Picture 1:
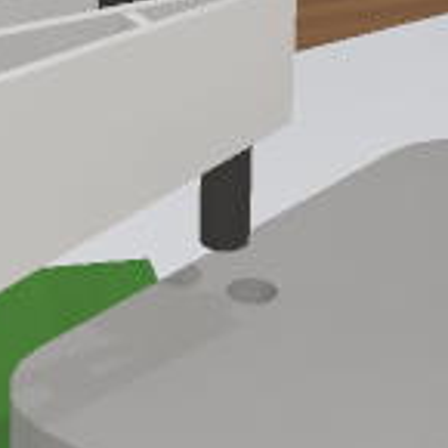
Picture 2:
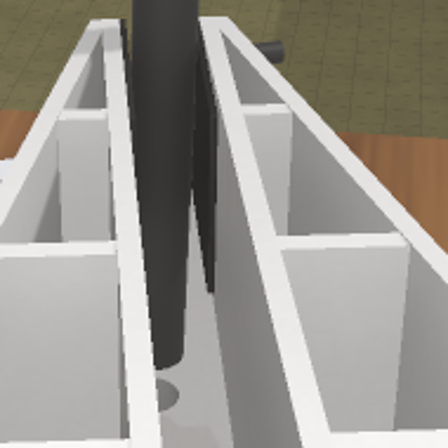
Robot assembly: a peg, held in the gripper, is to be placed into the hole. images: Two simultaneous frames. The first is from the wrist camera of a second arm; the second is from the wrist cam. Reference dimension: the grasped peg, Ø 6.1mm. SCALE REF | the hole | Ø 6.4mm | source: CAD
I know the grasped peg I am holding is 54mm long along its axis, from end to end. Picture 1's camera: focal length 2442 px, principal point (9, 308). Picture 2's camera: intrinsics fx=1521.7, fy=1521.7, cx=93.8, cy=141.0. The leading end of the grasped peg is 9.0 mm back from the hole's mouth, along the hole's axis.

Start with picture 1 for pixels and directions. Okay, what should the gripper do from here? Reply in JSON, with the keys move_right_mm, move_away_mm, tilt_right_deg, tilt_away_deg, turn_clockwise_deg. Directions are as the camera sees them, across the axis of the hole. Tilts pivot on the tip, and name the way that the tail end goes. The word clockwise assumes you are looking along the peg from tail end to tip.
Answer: {"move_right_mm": 3.7, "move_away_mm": 3.0, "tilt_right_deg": 1, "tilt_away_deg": 3, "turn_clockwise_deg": 0}
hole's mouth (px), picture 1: (251, 291)
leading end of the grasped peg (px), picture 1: (224, 238)
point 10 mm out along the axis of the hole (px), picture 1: (255, 220)
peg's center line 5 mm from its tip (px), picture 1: (225, 203)
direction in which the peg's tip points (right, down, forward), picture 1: [0.02, 0.83, 0.56]
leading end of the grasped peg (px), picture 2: (154, 351)
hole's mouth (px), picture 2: (149, 394)
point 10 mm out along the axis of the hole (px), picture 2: (149, 317)
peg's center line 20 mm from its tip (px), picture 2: (159, 185)
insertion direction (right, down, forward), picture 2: [0.02, 0.89, 0.45]
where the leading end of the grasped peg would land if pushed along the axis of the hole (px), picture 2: (154, 422)
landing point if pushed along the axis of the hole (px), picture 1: (220, 302)
